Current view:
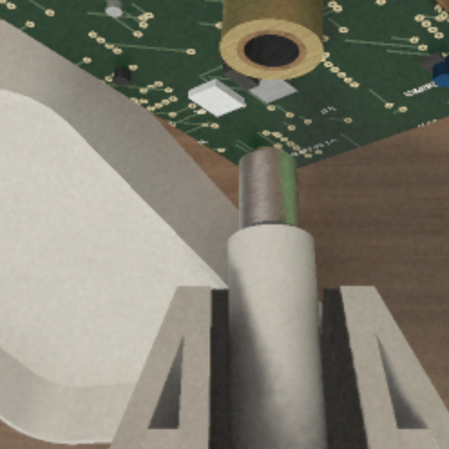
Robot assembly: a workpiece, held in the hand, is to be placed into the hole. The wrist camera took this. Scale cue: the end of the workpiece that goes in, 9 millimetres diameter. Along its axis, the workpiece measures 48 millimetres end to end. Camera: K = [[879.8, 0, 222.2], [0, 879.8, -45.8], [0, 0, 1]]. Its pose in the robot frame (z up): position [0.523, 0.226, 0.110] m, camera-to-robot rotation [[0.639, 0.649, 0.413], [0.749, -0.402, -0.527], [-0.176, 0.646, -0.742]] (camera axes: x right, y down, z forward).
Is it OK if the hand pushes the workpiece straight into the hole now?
No. Swing the workpiece's rear end 4° to the left, pivoting on its tip. Move the workpiece 1.7 mm toward the viewer. Then push it straight in.

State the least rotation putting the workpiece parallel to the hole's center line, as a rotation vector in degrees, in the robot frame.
[3, -2, -1]

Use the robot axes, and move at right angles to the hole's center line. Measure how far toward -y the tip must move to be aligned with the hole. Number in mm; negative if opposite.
-1.1

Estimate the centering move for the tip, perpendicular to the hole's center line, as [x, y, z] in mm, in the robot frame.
[-1.3, 1.1, 0.2]

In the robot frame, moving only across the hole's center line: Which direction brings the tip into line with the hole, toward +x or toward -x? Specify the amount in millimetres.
-x, 1.3 mm
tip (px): (267, 156)
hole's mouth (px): (271, 50)
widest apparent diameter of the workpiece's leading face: 40 px
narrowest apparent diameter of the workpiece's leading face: 20 px
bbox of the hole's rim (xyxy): [243, 34, 299, 66]

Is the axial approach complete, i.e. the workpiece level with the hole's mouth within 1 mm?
no
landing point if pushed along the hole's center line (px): (271, 56)
